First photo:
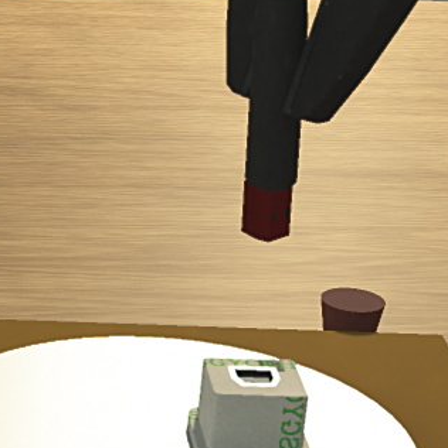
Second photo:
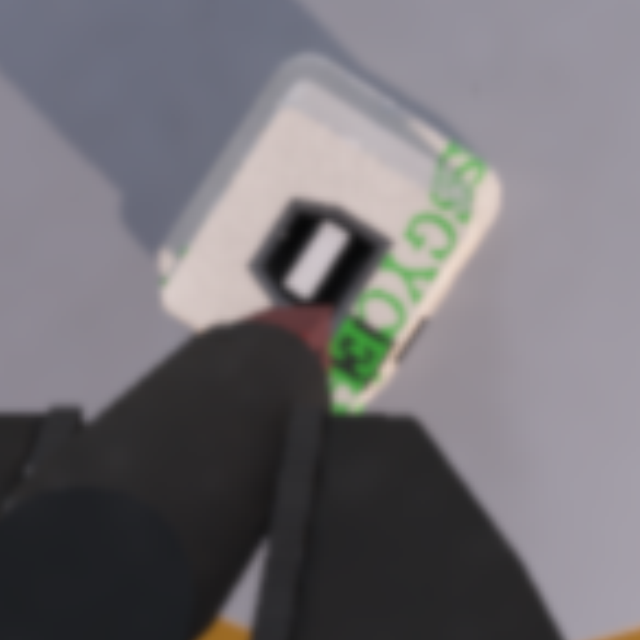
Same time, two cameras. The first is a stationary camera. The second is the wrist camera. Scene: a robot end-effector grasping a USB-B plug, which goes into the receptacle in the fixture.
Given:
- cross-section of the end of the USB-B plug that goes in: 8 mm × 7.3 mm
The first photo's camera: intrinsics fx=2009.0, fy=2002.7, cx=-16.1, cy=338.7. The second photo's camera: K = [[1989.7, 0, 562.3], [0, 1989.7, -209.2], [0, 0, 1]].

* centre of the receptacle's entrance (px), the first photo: (254, 376)
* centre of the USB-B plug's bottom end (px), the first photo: (267, 233)
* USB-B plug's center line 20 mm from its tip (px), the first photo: (273, 144)
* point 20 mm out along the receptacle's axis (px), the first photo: (264, 290)
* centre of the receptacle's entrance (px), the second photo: (316, 262)
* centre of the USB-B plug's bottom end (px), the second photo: (277, 366)
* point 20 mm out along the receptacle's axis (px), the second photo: (289, 324)
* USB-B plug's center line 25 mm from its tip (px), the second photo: (206, 449)
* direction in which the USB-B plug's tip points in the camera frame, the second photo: [0.02, 0.10, 0.99]
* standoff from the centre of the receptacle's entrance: 33 mm
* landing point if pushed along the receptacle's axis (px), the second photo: (323, 256)
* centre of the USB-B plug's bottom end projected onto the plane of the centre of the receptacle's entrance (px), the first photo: (251, 375)
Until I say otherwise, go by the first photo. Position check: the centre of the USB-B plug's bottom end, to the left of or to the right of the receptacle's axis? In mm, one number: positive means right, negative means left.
-1
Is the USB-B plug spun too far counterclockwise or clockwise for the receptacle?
Counterclockwise
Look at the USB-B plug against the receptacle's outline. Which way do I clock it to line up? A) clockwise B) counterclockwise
A
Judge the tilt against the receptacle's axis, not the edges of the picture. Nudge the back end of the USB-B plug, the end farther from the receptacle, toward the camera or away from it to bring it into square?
Away from it
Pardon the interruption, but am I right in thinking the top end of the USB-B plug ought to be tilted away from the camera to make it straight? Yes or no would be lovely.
Yes
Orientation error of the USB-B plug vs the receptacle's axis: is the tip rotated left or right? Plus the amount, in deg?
2.4 deg right
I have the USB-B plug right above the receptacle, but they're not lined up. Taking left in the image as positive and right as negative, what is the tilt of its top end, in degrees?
2.4°
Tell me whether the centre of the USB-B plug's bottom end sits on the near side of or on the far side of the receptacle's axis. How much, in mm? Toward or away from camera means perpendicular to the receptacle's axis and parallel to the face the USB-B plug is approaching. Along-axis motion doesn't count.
0 mm
